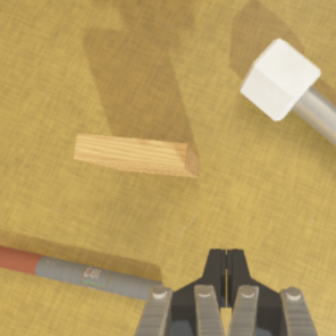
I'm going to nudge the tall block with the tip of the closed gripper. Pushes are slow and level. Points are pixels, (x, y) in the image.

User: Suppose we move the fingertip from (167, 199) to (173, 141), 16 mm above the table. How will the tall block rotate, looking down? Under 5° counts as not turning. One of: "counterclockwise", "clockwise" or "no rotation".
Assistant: counterclockwise
